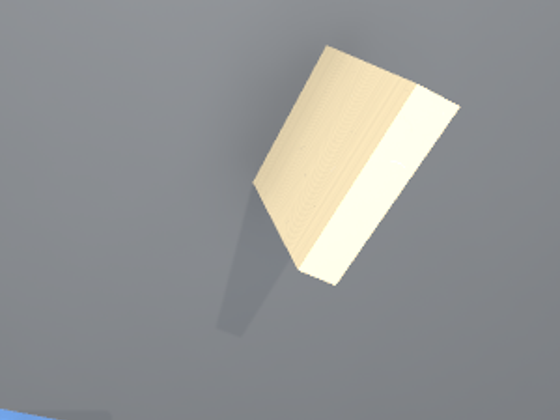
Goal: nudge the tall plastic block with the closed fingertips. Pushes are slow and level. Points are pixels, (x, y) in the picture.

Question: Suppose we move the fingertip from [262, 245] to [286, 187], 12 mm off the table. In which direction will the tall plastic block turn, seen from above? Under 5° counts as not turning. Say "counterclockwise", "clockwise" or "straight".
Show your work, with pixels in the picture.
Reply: In the picture, it goes mostly up.
The center of mass is at [330, 153]. Projected to the push's height, it's at [308, 132].
The push's line passes through the center of mass.
Pushing up, through the center of mass, slides it with almost no turn.
Answer: straight
